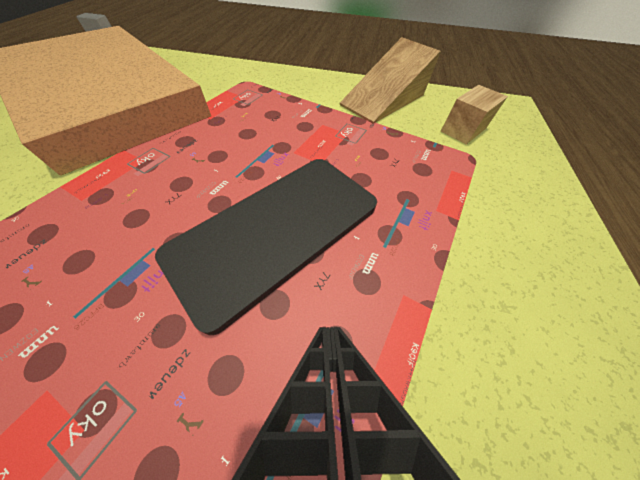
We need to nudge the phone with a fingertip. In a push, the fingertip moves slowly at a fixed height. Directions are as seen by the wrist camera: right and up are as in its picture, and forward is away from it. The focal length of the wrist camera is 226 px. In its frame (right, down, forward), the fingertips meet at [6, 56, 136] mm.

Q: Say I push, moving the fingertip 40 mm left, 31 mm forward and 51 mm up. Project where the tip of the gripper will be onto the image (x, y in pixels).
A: [274, 247]

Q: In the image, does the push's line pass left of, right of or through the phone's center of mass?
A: Left of it

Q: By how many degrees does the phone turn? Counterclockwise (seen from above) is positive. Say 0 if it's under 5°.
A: -12

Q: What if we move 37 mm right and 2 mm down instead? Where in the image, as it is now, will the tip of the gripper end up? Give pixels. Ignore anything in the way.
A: [390, 335]
